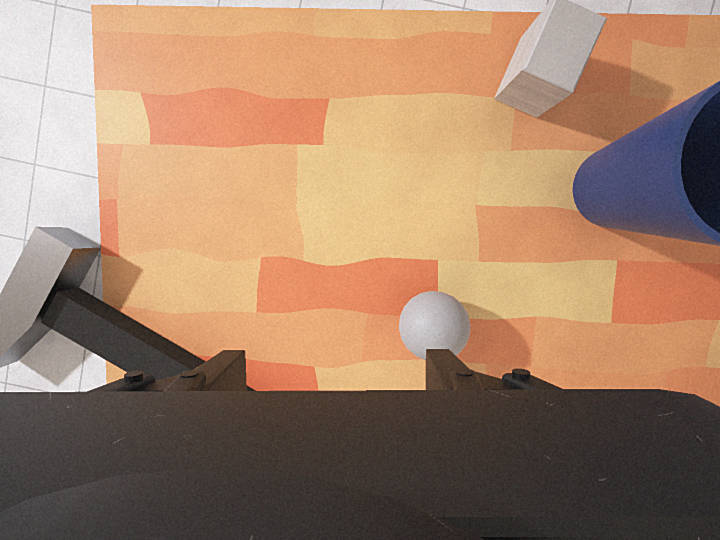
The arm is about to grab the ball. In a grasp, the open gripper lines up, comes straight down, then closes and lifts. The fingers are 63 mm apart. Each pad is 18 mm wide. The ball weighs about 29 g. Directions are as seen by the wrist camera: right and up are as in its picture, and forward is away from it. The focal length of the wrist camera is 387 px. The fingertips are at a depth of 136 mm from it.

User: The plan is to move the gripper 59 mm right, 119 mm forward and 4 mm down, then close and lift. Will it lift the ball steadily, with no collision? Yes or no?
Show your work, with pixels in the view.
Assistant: Open fingertips: (388, 331) and (483, 331)
Their height above the table: 18 mm
Way in: clear.
The fingers overlap it by 27 mm from their tips.
Width at the pads: 45 mm
Once gripped, the pads press on it head-on.
Weight: about 29 g
Center of mass: (434, 325), 5 mm horizontally from the middle of where it's gripped
The pads can hold that.
Answer: Yes

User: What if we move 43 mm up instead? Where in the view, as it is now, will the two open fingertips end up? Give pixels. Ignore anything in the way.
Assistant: (246, 253) and (425, 252)

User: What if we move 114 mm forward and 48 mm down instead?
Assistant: (298, 402) and (395, 401)

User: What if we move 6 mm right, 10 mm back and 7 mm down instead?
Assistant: (256, 404) and (450, 403)

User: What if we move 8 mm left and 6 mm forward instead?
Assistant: (229, 370) and (400, 369)
